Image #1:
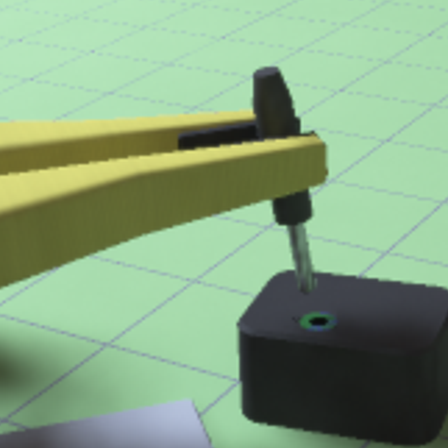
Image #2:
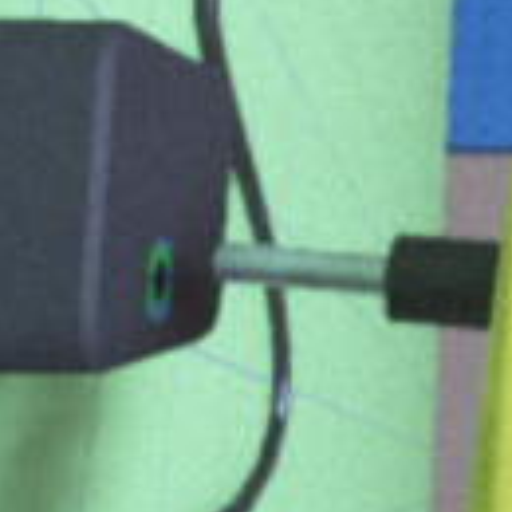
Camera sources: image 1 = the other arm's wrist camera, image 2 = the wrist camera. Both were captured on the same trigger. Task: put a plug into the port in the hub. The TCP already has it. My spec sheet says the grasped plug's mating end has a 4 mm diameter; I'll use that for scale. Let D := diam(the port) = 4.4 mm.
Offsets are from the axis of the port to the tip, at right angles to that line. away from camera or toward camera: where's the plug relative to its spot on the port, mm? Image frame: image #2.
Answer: toward camera, 3.1 mm

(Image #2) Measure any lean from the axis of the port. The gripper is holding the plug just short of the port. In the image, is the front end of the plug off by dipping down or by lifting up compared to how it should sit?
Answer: up

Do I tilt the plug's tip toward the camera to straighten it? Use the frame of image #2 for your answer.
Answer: Yes.

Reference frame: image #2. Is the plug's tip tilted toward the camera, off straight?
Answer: No.

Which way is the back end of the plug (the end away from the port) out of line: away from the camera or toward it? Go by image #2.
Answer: Toward it

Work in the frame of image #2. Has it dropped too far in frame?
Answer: No
